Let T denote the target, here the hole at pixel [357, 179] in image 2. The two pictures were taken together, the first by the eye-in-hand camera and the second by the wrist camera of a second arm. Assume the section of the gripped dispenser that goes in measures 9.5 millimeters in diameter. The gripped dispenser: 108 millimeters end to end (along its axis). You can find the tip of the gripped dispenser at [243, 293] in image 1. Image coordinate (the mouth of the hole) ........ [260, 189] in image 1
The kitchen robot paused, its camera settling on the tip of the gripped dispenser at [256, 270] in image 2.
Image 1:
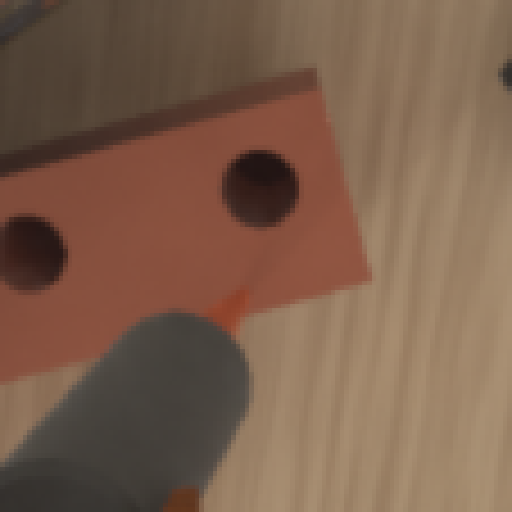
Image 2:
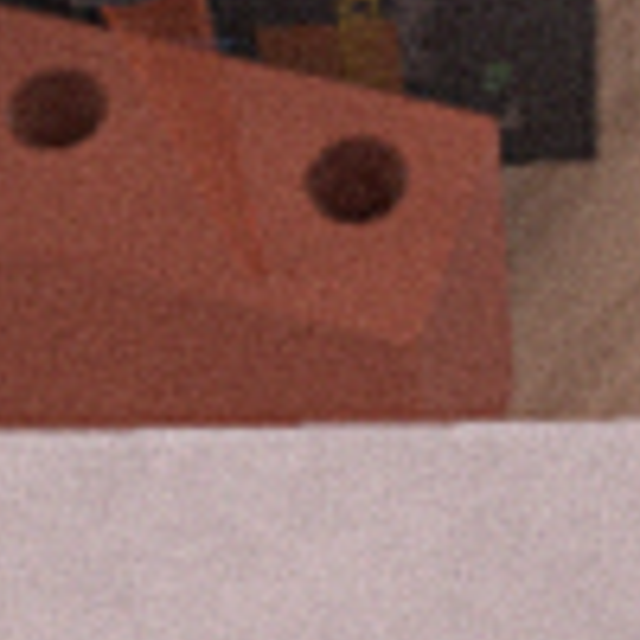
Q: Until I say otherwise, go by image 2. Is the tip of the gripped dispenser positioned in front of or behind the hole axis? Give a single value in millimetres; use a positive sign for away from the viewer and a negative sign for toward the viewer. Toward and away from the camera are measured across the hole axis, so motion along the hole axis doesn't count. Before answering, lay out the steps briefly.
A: Tip at [256, 270], hole at [357, 179]
Gap along the axis ≈ 0.7 mm
Pushed straight in, it lands at [256, 273]
Its miss has a component of 73.9 px toward the viewer
Scale that way ≈ 8.68 px/mm
Offset = 73.9 / 8.68 = 8.5 mm
Final answer: -8.5
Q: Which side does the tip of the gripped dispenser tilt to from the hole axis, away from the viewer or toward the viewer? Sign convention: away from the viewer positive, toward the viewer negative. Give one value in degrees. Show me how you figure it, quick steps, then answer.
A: Tip at [256, 270]
30 mm back along its center line: [186, 84]
If it were straight, that would be at [219, 94]
The difference has a component of 17.7 px away from the viewer
At about 9.24 px/mm, that's 17.7 / 9.24 = 1.9 mm
Its rear end leans asin(1.9 / 30) = 4° that way, so its tip points toward the viewer
Final answer: -4
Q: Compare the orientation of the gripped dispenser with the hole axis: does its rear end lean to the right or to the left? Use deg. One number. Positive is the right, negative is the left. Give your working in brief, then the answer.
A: Tip at [256, 270]
30 mm back along its center line: [186, 84]
If it were straight, that would be at [219, 94]
The difference has a component of 31.3 px to the left
At about 11.4 px/mm, that's 31.3 / 11.4 = 2.7 mm
Its rear end leans asin(2.7 / 30) = 5° that way, so its tip points to the right
Final answer: -5
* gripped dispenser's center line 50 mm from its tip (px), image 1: [180, 381]
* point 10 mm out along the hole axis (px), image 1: [258, 198]
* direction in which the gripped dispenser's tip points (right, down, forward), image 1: [0.08, -0.29, 0.95]
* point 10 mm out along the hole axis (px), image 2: [349, 123]
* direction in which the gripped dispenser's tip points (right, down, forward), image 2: [0.14, 0.66, 0.74]
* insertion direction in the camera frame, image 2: [0.03, 0.63, 0.78]
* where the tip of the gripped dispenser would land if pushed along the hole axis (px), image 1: [243, 292]
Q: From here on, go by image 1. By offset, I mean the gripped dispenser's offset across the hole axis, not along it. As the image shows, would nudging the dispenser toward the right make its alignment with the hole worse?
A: No
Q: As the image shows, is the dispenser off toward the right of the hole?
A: No
